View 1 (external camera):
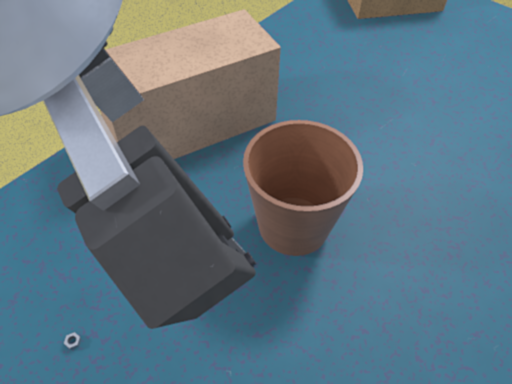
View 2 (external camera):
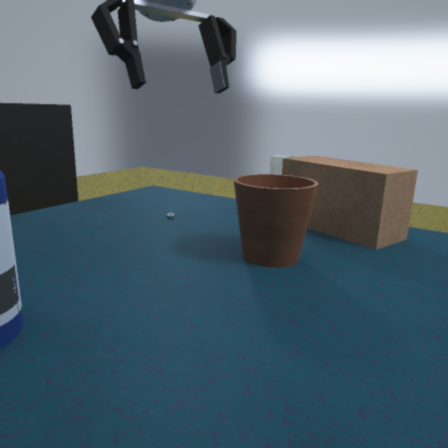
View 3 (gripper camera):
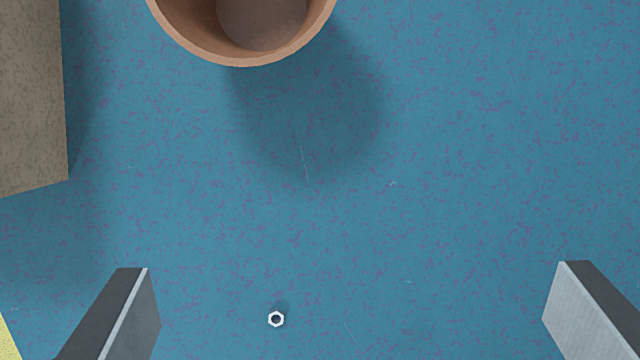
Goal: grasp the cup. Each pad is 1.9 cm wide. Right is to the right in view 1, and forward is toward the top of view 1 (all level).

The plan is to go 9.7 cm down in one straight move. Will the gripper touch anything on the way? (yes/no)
no
